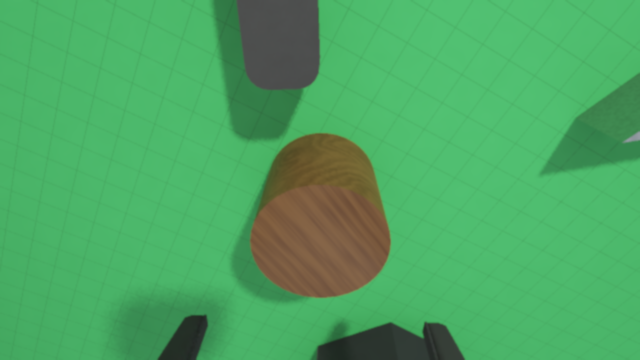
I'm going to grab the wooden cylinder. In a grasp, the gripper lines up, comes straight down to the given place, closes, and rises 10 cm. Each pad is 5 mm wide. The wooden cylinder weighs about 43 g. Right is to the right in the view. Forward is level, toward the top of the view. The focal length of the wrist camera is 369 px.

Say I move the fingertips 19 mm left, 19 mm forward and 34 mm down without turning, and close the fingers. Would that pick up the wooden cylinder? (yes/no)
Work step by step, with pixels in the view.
Open fingertips: (176, 211) and (358, 217)
Their height above the table: 24 mm
Way in: a finger hits the wooden cylinder at (365, 242).
Answer: no

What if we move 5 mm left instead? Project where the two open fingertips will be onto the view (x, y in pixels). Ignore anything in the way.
(191, 319) and (406, 326)
